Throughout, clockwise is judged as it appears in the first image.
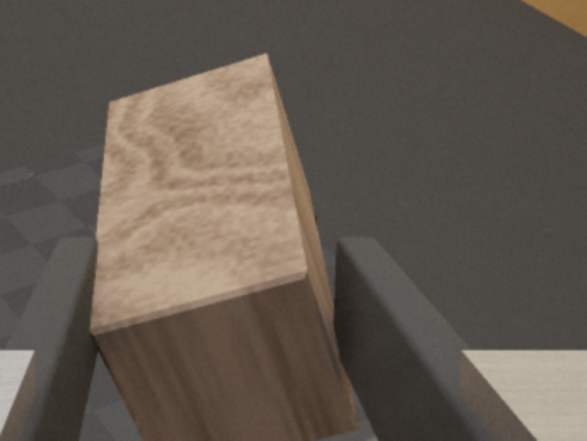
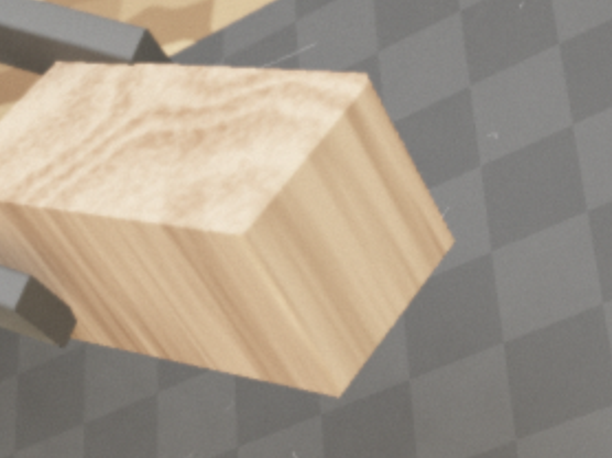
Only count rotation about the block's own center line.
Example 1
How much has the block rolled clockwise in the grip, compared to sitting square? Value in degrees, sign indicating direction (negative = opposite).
-19
